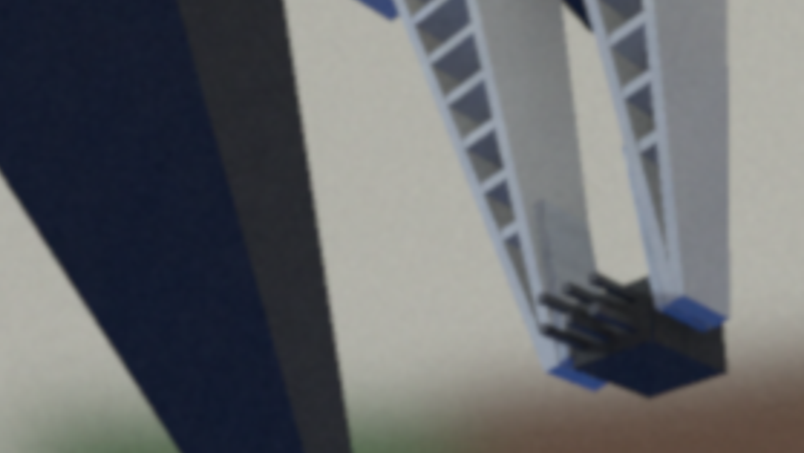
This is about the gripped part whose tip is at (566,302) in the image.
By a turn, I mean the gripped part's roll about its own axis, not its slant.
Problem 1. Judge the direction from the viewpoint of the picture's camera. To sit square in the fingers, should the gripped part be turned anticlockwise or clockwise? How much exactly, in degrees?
9° anticlockwise
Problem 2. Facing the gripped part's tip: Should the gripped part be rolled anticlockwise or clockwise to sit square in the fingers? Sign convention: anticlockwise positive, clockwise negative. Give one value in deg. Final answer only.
+9
